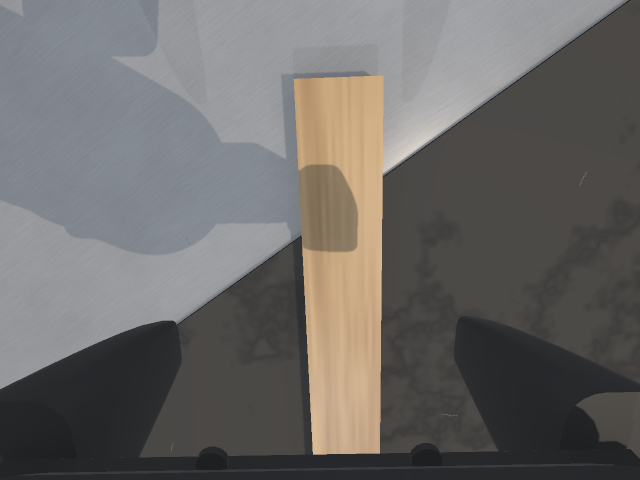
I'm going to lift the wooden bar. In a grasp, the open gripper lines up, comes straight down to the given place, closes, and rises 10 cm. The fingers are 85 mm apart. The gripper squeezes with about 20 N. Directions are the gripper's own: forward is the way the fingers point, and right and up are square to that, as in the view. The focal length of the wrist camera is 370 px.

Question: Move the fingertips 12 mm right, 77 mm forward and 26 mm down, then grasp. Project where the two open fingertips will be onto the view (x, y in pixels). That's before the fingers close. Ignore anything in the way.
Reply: (258, 307) and (419, 305)

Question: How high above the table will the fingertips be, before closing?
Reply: 6 mm

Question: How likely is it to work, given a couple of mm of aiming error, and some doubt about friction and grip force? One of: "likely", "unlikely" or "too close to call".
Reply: likely

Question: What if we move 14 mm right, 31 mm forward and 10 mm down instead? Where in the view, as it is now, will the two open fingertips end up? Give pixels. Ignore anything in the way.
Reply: (245, 322) and (458, 320)

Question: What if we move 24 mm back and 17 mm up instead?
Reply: (135, 335) and (498, 330)
